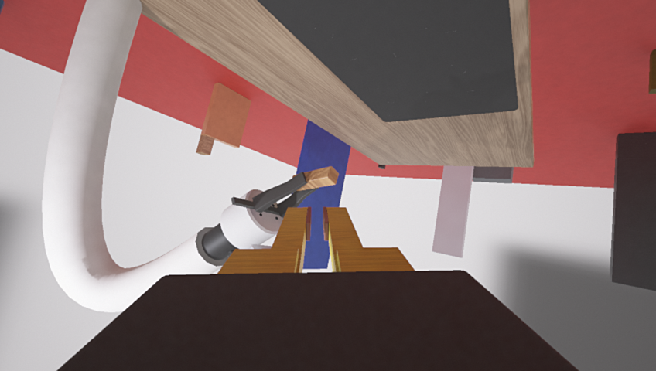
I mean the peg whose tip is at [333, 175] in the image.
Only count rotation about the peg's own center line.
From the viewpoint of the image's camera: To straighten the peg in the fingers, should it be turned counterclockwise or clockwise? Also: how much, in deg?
19° counterclockwise
